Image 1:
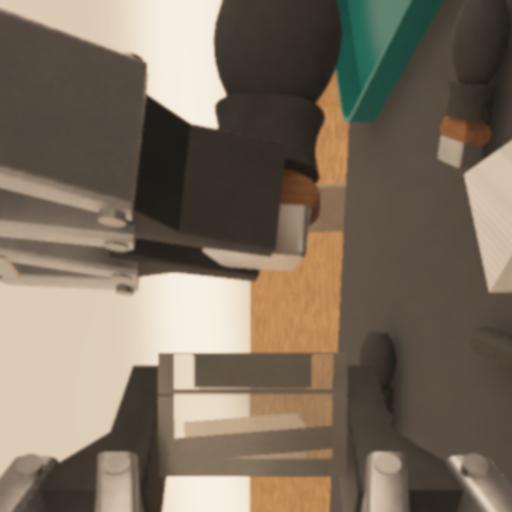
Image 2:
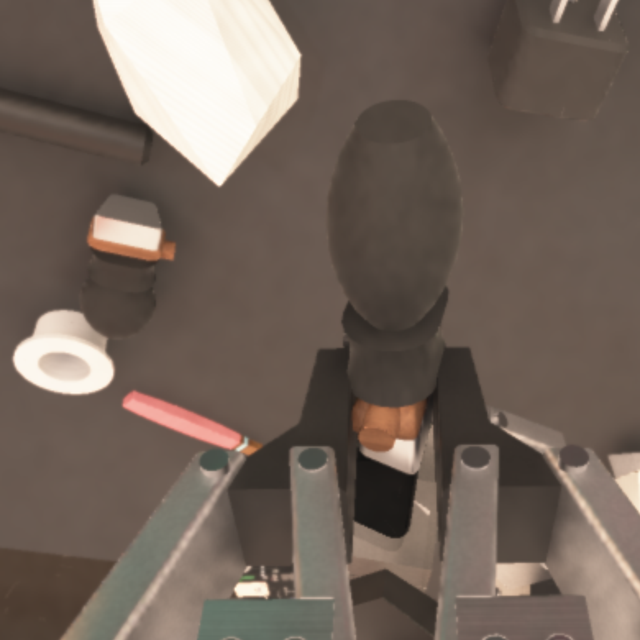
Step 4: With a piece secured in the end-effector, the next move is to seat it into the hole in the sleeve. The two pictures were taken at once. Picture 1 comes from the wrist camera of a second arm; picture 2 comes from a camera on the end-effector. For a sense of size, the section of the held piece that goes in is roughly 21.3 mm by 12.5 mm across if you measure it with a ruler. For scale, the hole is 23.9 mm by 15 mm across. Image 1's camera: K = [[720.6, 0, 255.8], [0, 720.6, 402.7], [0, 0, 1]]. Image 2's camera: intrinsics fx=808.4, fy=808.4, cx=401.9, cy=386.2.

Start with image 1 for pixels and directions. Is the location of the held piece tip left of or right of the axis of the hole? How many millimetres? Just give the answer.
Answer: 0.4 mm right
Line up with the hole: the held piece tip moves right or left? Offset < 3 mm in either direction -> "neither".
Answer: neither
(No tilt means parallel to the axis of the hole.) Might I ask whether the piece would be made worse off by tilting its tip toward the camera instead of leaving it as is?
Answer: Yes
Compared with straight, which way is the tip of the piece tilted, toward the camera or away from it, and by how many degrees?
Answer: Toward the camera, 7.9°
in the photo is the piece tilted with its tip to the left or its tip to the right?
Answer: left
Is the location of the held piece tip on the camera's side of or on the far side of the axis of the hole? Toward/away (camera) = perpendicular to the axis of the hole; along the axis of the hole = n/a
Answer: Camera's side
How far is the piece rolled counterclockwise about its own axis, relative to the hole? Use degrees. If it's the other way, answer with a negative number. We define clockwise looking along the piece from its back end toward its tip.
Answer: -5.3
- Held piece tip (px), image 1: [254, 260]
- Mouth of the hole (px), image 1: [253, 353]
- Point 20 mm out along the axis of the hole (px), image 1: [252, 256]
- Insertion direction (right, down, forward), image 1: [0.00, 1.00, 0.06]
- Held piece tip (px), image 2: [397, 431]
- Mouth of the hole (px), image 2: [378, 482]
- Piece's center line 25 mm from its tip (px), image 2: [396, 334]
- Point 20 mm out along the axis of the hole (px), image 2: [388, 427]
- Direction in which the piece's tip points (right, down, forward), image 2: [0.00, 0.72, 0.70]
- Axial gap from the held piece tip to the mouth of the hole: 18.9 mm
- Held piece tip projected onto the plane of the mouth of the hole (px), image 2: [387, 482]
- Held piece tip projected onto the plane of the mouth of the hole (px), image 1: [254, 353]
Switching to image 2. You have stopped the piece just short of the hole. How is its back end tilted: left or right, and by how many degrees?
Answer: Left, 8.0°
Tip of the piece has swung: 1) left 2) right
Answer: 2
